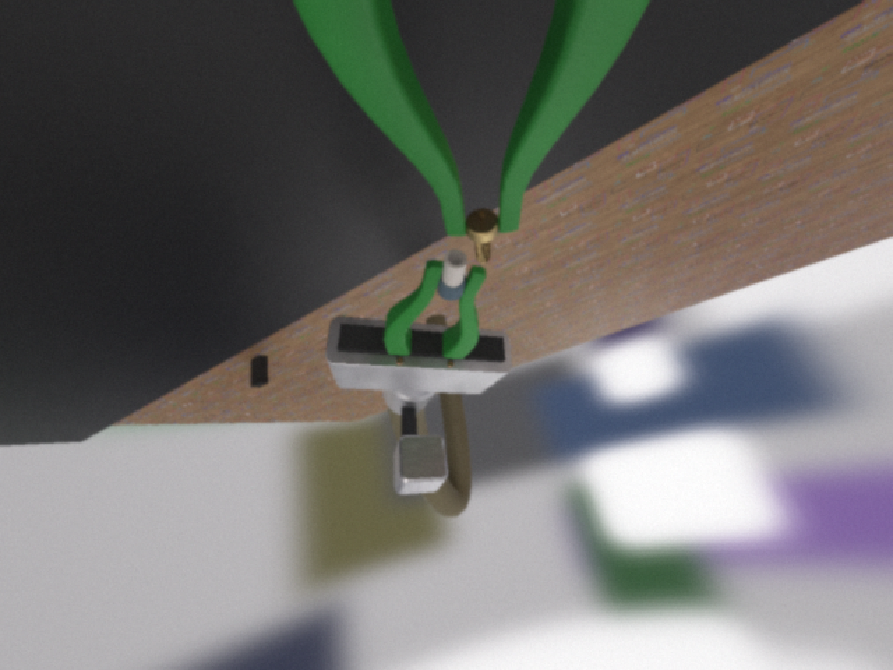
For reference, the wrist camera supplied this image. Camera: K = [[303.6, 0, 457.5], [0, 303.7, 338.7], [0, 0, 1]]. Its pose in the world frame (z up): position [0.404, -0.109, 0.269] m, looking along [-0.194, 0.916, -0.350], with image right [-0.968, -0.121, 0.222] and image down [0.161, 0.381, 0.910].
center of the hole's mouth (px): [455, 258]
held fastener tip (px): [483, 257]
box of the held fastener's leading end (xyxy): [476, 251, 490, 263]
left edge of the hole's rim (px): [448, 256]
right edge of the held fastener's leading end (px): [490, 258]
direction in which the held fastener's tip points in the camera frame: [0.10, 0.30, 0.95]
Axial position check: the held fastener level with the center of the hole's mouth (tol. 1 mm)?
yes
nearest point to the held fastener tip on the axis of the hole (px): [455, 257]
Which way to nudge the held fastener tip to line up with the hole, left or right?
left
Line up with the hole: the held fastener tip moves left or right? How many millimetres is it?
left, 10.8 mm
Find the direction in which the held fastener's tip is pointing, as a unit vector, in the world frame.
[-0.23, 0.97, -0.04]
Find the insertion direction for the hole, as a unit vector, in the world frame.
[0.00, 1.00, 0.02]
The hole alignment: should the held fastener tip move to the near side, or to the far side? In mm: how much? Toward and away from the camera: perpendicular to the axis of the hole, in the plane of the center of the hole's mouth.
near side, 3.5 mm
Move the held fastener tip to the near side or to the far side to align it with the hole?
near side
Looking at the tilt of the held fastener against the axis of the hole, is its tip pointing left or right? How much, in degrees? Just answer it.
right, 11°
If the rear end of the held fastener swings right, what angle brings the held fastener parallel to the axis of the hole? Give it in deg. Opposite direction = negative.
11
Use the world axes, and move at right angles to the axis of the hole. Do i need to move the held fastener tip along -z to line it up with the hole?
yes
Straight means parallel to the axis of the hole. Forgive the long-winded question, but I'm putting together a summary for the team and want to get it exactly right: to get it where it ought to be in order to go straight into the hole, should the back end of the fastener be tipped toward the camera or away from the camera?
Away
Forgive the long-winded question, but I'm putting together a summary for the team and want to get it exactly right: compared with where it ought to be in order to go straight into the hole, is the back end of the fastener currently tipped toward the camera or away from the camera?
Toward
